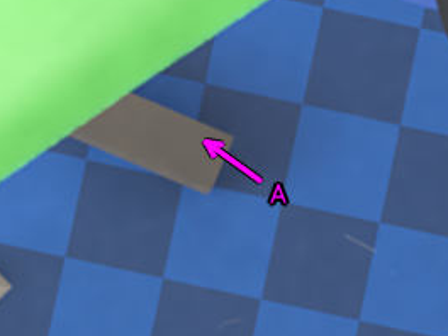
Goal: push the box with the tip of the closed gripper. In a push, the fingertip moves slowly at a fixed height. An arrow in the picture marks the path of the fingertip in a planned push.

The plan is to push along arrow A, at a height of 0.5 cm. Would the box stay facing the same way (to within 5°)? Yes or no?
No
